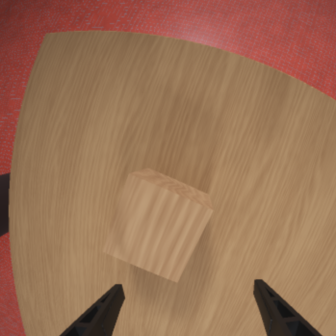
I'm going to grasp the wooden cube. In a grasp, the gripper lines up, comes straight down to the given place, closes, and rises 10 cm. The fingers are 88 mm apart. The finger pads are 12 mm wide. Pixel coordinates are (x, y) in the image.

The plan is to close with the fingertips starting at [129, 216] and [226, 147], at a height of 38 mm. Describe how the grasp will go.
A finger hits the wooden cube on the way in.
